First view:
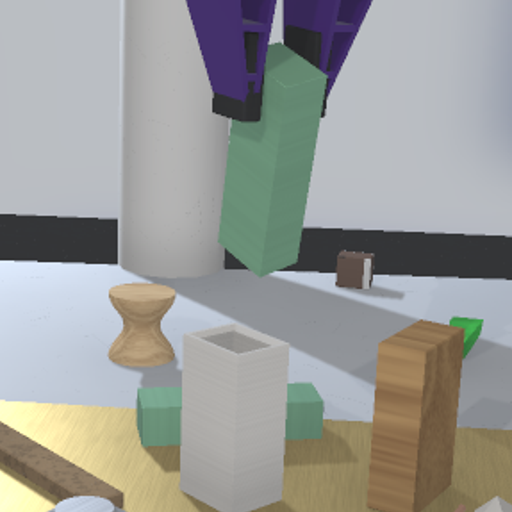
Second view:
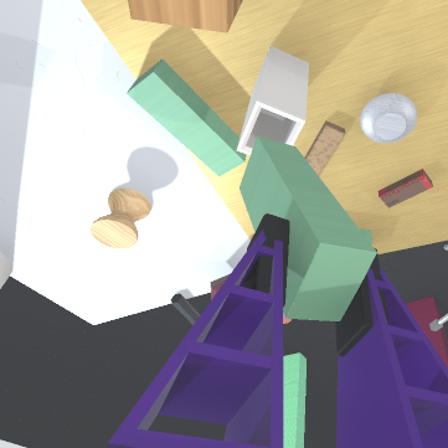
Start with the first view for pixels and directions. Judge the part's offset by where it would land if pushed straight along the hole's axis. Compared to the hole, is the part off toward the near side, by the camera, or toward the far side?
Toward the near side, 7 mm.
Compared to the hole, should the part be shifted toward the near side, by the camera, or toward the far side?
Toward the far side, 7 mm.
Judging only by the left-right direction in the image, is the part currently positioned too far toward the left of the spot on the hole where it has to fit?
No
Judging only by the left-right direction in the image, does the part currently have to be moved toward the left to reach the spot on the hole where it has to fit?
Yes
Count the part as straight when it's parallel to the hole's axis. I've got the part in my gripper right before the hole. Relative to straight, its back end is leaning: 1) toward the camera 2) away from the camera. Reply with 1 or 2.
1
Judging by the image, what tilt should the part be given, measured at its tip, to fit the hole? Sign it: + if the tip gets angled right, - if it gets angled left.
4°
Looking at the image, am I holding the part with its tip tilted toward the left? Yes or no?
Yes
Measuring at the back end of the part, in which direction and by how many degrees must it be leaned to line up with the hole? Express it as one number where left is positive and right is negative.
+4°
